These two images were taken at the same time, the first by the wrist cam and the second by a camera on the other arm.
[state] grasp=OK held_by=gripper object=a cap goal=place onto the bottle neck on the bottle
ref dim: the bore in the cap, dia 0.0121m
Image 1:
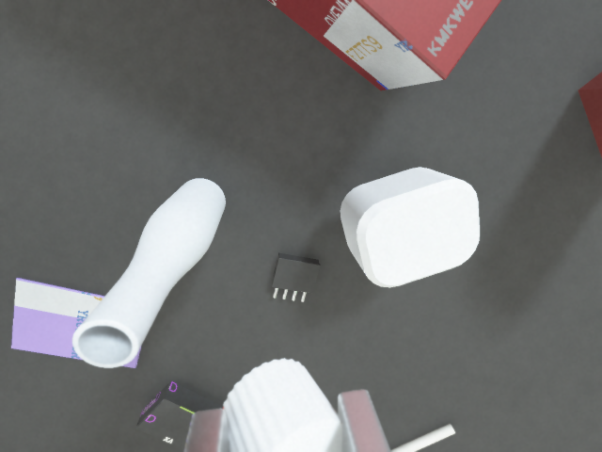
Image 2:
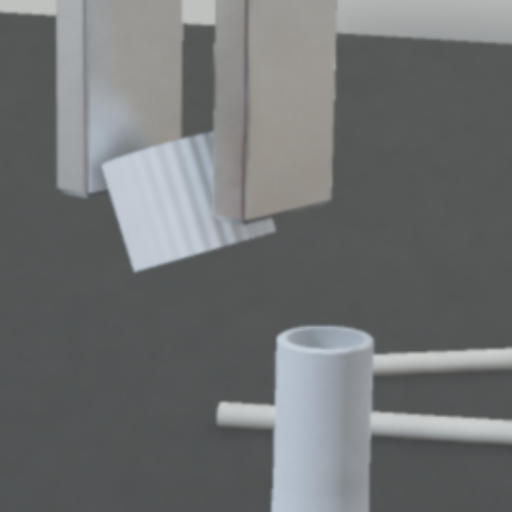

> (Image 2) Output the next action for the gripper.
Tilt the cap's tail end 18 degrees right and 12 degrees toward the camera, pivoting on its leading end. Shift the cap 14.0 mm right and 27.3 mm toward the camera. Then guide it straight on.
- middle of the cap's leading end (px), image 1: [267, 399]
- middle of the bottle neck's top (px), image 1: [105, 345]
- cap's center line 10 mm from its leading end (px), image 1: [291, 446]
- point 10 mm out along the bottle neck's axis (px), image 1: [71, 396]
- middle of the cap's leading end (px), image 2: [205, 251]
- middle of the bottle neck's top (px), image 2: [325, 338]
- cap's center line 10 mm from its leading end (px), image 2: [182, 174]
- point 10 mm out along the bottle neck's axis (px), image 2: [328, 250]
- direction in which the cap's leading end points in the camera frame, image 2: [0.27, 0.96, 0.08]
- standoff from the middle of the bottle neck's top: 3.4 mm
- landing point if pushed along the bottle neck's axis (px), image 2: [205, 277]
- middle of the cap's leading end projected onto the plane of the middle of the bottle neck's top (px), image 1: [267, 383]

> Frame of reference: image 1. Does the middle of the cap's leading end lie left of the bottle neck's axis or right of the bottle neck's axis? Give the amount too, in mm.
right, 30.4 mm
